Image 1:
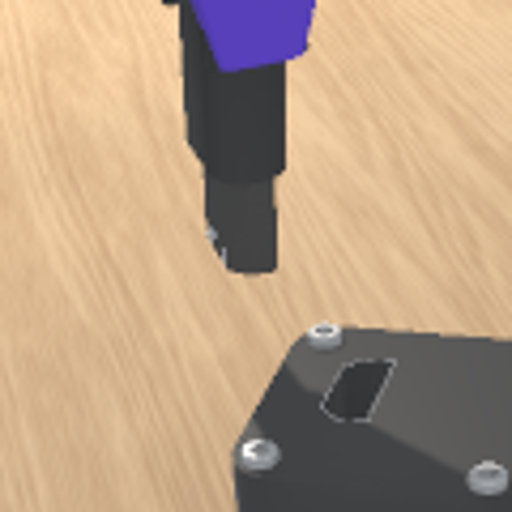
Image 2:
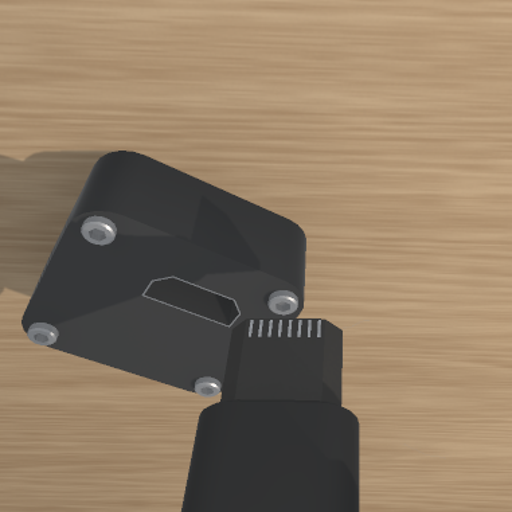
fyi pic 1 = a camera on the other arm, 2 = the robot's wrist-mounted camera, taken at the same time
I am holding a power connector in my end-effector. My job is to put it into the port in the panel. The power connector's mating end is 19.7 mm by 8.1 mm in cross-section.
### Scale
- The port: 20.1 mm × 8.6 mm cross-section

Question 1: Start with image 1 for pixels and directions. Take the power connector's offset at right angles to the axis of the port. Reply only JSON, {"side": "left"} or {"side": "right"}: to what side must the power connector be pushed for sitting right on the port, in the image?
{"side": "right"}

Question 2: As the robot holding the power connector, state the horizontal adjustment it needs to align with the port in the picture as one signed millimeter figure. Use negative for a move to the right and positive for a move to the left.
-19.0 mm

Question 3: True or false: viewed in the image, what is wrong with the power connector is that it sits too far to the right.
False

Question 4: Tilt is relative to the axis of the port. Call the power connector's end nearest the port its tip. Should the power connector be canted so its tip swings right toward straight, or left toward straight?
Right

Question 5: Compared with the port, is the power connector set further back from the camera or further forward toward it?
Further back

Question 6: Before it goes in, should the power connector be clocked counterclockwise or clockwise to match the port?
clockwise
